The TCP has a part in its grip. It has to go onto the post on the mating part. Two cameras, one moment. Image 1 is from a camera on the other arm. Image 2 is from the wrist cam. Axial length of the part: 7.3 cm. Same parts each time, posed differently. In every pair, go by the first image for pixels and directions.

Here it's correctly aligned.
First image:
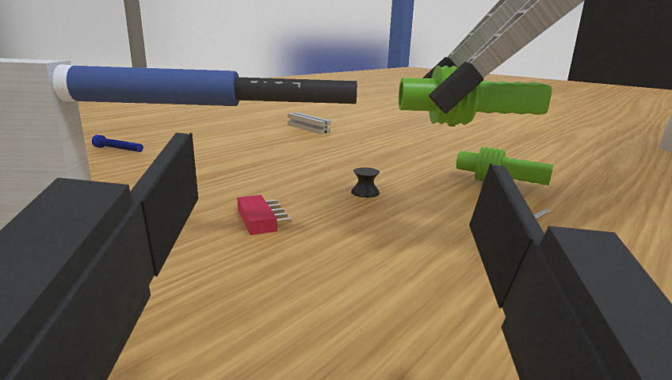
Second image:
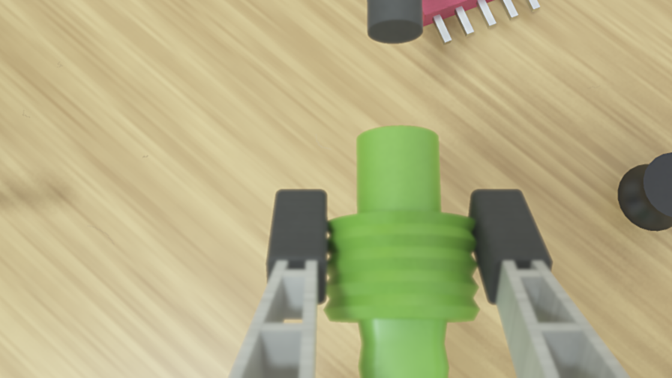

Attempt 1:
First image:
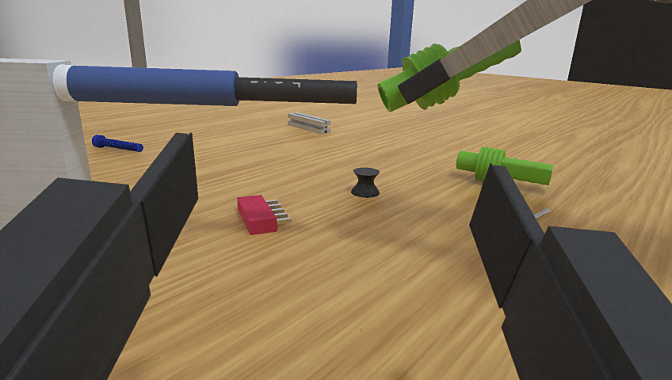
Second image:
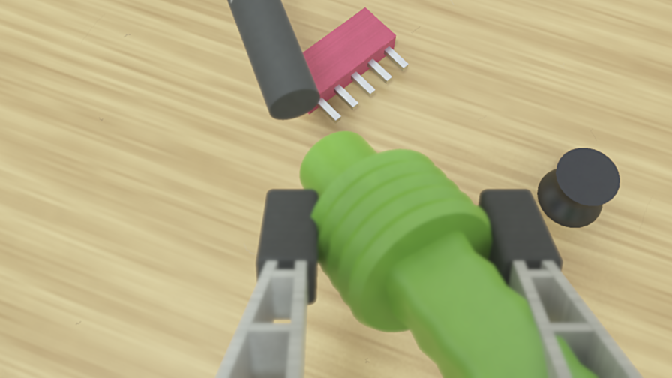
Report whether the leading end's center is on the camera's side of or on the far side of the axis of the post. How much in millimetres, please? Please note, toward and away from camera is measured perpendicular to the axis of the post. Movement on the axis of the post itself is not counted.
3.9 mm to the far side
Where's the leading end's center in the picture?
[383, 97]
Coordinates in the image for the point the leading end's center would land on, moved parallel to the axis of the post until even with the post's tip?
[355, 97]
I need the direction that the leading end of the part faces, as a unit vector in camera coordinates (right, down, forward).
[-0.91, 0.42, -0.01]

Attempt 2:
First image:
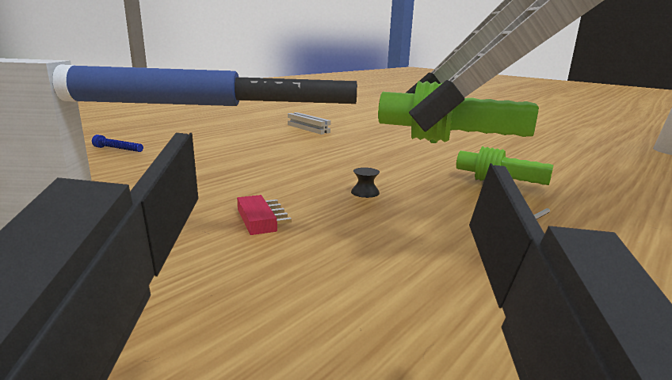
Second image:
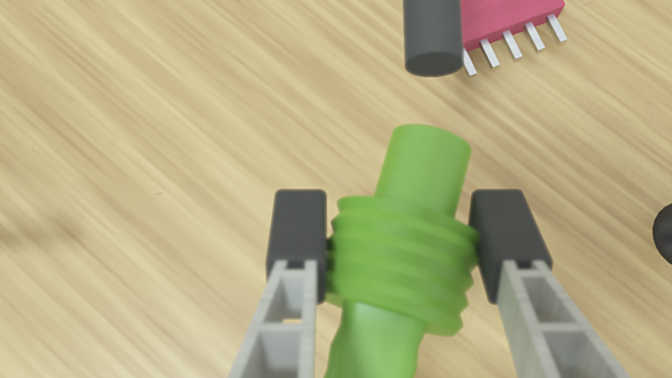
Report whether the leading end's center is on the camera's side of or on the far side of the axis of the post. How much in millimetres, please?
1.1 mm to the far side
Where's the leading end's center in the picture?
[381, 107]
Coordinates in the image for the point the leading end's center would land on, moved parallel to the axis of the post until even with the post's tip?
[355, 106]
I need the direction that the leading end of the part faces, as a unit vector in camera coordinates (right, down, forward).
[-0.96, -0.13, 0.25]
